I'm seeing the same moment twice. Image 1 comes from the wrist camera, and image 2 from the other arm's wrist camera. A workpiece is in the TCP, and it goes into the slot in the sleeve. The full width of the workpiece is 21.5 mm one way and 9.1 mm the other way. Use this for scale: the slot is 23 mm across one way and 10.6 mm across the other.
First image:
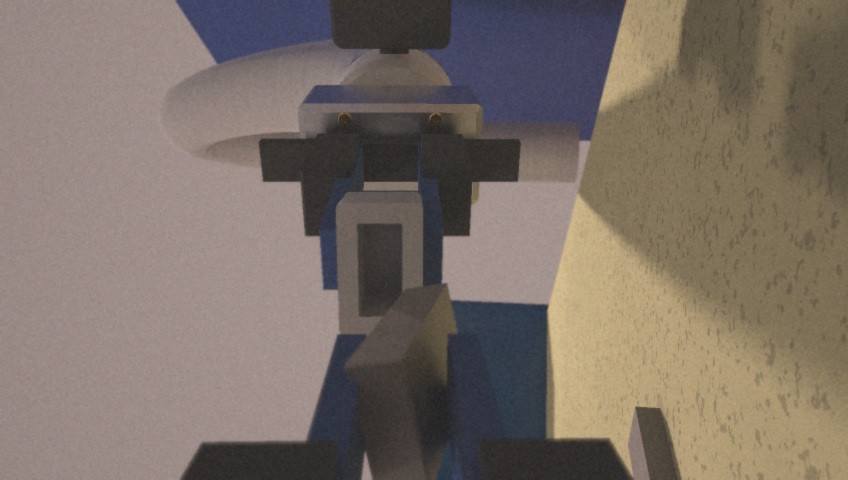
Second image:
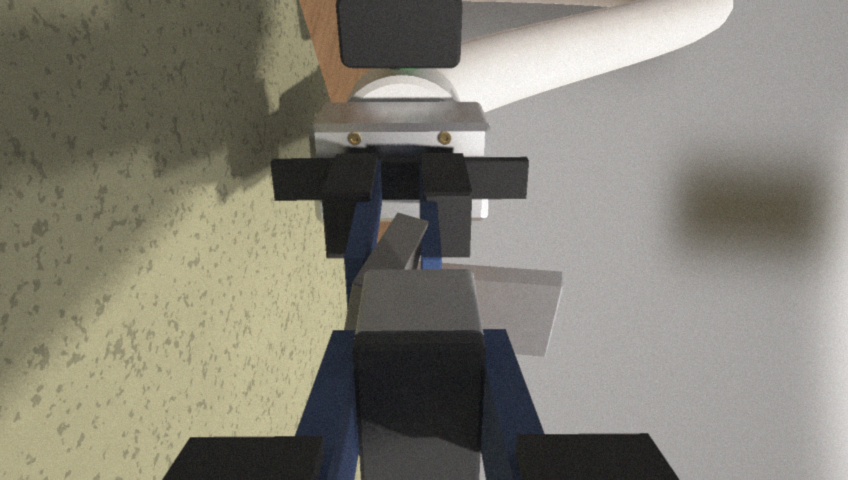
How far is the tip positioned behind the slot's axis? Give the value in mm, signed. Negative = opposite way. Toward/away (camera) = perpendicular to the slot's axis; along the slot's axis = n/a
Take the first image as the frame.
8.8
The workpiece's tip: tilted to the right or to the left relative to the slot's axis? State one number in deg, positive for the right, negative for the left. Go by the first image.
13
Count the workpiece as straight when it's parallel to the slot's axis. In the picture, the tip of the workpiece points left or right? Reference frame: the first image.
right
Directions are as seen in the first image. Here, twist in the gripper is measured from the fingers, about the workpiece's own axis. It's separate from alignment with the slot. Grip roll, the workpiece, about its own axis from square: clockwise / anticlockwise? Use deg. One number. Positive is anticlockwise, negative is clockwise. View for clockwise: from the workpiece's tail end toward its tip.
12
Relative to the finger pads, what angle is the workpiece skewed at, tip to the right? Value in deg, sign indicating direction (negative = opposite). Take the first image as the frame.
13
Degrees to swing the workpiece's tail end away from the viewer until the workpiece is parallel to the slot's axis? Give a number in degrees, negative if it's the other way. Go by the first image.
0
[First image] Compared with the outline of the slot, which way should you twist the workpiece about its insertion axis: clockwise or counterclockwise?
Twist it clockwise.
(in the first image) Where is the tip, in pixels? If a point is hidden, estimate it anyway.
(436, 333)
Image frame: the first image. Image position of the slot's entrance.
(380, 270)
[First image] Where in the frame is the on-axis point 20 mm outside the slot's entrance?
(375, 295)
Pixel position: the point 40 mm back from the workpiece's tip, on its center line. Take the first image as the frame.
(389, 426)
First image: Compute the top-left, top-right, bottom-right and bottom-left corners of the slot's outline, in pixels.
(357, 223), (402, 223), (402, 316), (358, 316)
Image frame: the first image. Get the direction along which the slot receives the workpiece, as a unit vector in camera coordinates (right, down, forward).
[-0.02, -0.21, 0.98]
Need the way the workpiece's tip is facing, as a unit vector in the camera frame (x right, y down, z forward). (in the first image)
[0.20, -0.21, 0.96]
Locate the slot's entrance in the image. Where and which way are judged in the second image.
(419, 342)
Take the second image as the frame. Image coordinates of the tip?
(363, 327)
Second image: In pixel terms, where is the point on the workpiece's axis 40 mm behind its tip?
(405, 250)
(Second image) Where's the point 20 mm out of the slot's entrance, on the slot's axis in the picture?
(419, 289)
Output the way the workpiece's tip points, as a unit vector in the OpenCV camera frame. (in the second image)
[-0.21, 0.43, -0.88]
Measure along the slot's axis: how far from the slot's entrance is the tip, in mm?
18.4 mm
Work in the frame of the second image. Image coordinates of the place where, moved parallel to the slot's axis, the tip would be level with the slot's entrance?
(356, 378)
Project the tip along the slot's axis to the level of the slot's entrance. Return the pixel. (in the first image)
(433, 306)
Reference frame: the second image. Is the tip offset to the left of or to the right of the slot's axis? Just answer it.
left
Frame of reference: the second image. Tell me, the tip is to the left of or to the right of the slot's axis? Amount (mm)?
left, 12.0 mm
